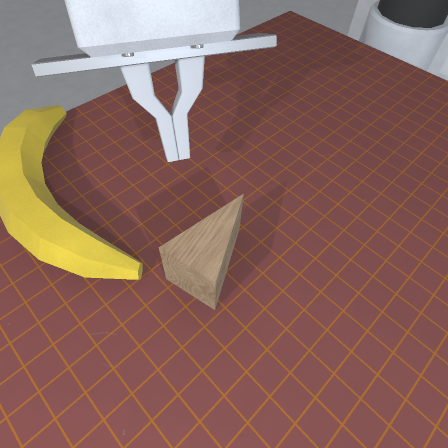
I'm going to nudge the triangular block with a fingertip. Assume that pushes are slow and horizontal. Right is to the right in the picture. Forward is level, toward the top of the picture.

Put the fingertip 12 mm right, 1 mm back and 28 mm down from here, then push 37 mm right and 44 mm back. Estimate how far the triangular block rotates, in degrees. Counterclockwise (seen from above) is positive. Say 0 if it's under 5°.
-34
